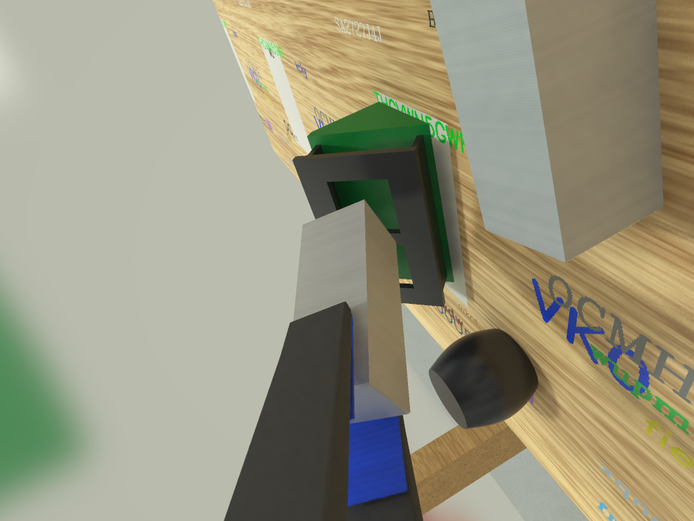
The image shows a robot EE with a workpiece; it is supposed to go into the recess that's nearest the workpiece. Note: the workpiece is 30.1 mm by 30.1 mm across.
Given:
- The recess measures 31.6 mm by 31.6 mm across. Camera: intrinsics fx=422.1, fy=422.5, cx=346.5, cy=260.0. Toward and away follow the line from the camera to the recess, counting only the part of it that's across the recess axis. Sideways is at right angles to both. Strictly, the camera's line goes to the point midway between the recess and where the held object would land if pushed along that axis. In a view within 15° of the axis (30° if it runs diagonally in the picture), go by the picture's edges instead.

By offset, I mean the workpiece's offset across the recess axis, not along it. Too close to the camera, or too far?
Too close.
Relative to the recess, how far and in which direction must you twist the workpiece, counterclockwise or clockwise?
Twist it 12° clockwise.
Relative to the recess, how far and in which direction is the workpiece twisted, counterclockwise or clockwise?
It's twisted 12° counterclockwise.
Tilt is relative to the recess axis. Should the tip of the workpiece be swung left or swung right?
It should be swung right.
